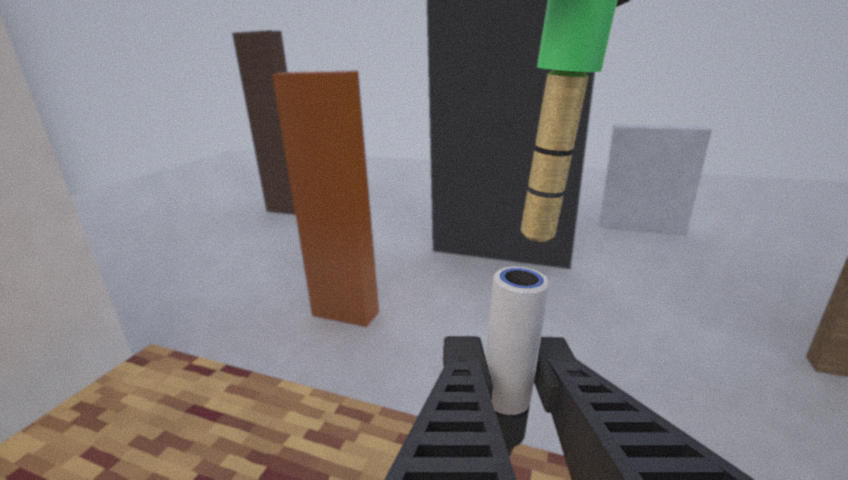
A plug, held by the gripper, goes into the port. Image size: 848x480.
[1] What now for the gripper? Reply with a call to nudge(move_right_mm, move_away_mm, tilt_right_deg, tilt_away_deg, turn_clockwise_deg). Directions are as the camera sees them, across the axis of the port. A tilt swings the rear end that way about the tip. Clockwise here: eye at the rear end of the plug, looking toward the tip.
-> nudge(-1.9, 0.4, -2, 2, 0)
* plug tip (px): (536, 236)
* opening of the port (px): (521, 277)
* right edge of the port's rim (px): (538, 280)
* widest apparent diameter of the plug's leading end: 24 px
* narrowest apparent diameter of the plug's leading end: 9 px
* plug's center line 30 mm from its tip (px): (568, 68)
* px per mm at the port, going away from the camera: 2.2
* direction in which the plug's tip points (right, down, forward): [-0.05, 0.90, 0.44]
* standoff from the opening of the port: 0.95 cm
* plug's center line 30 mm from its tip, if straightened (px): (560, 68)
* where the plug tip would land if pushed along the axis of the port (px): (530, 280)
